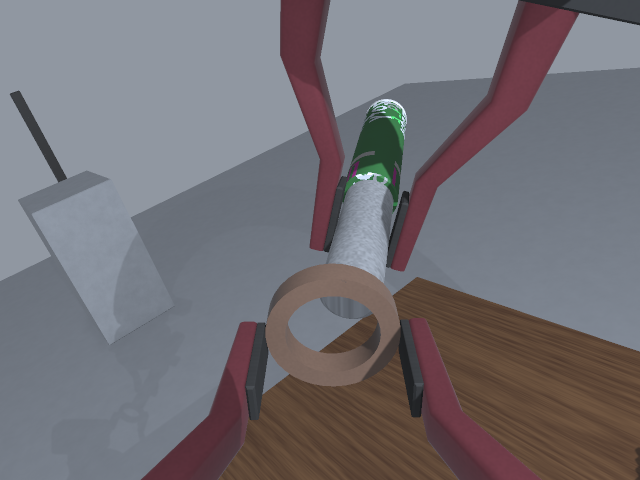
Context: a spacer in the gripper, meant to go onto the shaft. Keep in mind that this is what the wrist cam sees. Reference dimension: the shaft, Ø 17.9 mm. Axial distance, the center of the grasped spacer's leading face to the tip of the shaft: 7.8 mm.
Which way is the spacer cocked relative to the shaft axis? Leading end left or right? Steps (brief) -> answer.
Leading end at (332, 318)
10 mm back along its center line: (333, 342)
If it were straight, that would be at (326, 345)
The difference has a component of 6.3 px right
At about 4.07 px/mm, that's 6.3 / 4.07 = 1.5 mm
Its rear end leans asin(1.5 / 10) = 9° that way, so its leading end points left
=> Left
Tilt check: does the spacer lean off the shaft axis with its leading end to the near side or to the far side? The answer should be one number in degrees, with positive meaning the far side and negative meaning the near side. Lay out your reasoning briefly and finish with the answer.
If it were straight, the spacer would be seen about 42° from end-on
It's seen about 37° from end-on
Its rear end leans 42 - 37 = 5° to the near side, so its leading end points to the far side
=> 5
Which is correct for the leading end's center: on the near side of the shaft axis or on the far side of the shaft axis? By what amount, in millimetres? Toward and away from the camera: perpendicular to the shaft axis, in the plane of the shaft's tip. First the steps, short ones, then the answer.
Leading end at (332, 318), shaft at (349, 299)
Gap along the axis ≈ 7.8 mm
Pushed straight on, it lands at (336, 299)
Its miss has a component of 3.2 px to the far side
Scale that way ≈ 2.8 px/mm
Offset = 3.2 / 2.8 = 1.1 mm
=> Far side, 1.1 mm
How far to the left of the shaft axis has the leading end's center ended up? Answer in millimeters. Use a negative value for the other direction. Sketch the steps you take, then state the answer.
Leading end at (332, 318), shaft at (349, 299)
Gap along the axis ≈ 7.8 mm
Pushed straight on, it lands at (336, 299)
Its miss has a component of 11.8 px left
Scale that way ≈ 3.64 px/mm
Offset = 11.8 / 3.64 = 3.2 mm
=> 3.2
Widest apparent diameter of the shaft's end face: 51 px
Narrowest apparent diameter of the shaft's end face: 39 px
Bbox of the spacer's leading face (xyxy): [268, 263, 396, 366]
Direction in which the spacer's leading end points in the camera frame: [0.01, -0.47, 0.88]
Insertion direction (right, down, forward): [0.18, -0.53, 0.83]
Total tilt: 11°
